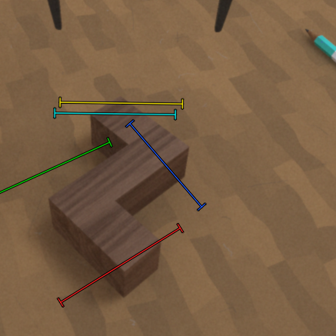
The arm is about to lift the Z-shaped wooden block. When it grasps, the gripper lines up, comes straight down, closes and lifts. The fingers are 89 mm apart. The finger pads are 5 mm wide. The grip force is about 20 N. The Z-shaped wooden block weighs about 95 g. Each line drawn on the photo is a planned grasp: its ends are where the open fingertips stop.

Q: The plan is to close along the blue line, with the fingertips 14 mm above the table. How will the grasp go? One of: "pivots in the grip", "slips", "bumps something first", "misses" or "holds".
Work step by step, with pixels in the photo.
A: Open fingertips: (129, 123) and (201, 206)
Way in: a finger hits the Z-shaped wooden block at (126, 105).
Answer: bumps something first
